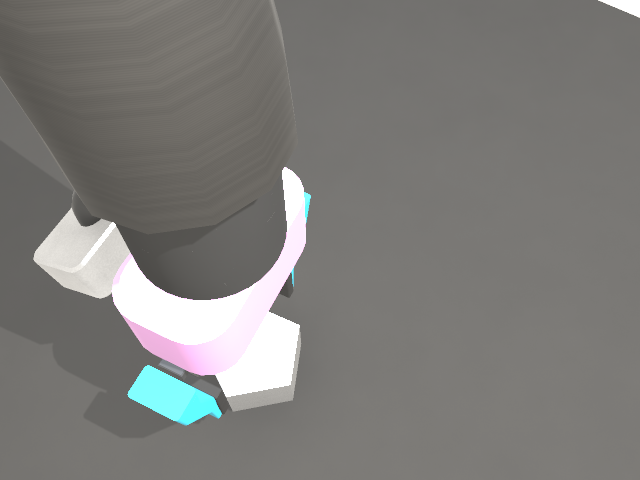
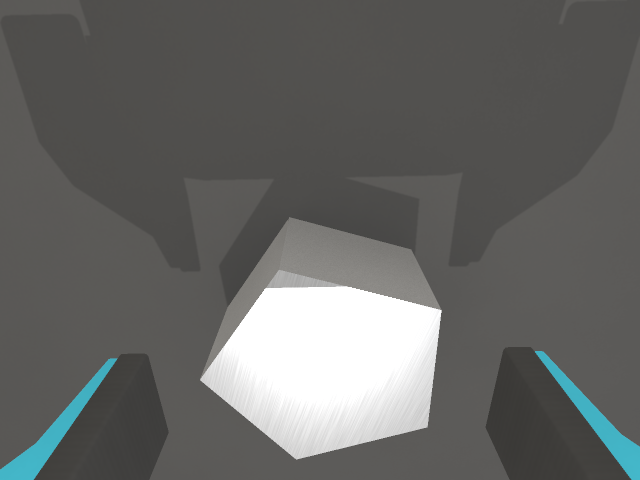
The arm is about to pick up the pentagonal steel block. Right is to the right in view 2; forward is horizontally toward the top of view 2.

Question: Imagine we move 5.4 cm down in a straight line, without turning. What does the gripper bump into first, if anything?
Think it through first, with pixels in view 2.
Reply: Path of the gripper's tip: (325, 391) to (323, 265)
Height above the table: 3.8 cm to -1.6 cm
After 3.9 cm, a finger hits the table at (445, 256).
Answer: The table
